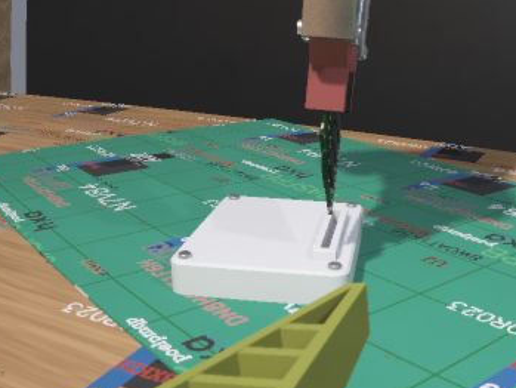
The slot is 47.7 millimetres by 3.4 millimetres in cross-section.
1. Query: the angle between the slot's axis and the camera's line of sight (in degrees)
71.4
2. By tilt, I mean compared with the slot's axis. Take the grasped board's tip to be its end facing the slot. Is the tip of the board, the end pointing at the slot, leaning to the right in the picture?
Yes
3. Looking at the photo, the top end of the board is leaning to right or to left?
left
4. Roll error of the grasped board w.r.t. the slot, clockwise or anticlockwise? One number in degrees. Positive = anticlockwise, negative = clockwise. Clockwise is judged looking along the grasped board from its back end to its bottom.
1.4
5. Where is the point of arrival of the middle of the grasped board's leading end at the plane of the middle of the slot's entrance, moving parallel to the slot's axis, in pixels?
(332,228)
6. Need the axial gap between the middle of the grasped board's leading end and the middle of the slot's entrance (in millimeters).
21.8
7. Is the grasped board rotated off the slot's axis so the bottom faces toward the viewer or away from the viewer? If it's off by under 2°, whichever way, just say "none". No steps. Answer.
Away
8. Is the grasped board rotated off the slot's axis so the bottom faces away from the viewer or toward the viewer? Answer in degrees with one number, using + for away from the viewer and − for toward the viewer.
25.0
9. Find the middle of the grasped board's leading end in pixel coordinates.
(334,175)
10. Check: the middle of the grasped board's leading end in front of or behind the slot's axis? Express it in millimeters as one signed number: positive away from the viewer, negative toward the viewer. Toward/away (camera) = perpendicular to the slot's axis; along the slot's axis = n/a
-1.0
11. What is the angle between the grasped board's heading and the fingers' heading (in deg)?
35.2
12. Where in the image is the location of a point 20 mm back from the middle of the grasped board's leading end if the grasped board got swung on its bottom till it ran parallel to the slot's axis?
(337,124)
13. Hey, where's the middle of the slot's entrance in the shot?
(331,227)
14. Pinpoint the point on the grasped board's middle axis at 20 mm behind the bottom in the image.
(330,133)
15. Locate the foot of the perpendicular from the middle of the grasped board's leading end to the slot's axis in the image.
(333,174)
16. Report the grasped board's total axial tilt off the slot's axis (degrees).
25.7
